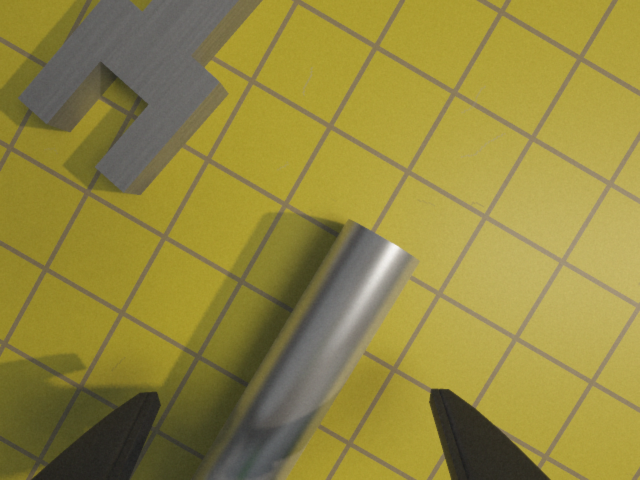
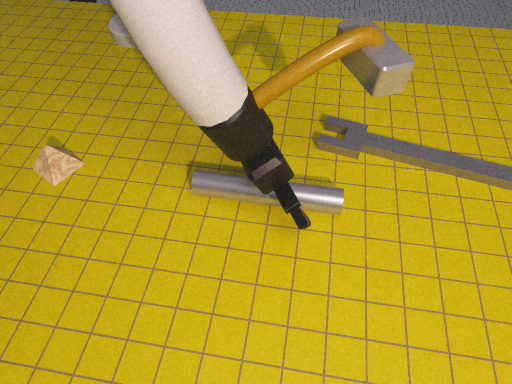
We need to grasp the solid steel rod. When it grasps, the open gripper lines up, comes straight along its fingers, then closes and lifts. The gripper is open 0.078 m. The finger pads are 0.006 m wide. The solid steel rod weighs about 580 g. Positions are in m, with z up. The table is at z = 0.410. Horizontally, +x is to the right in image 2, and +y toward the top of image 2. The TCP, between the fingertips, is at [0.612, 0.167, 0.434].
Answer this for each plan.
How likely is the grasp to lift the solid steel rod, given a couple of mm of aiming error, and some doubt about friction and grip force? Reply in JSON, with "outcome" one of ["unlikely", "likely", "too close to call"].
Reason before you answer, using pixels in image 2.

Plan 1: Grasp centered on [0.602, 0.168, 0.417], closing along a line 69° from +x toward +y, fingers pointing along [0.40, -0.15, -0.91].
Open fingertips: [262, 229] and [288, 168]
Their height above the table: 0.007 m
Way in: clear.
The fingers overlap it by 0.021 m from their tips.
Width at the pads: 0.026 m
Once gripped, the pads press on it about 10° from head-on.
Weight: about 580 g
Center of mass: [266, 191]
The pads can hold that.
Answer: {"outcome": "likely"}
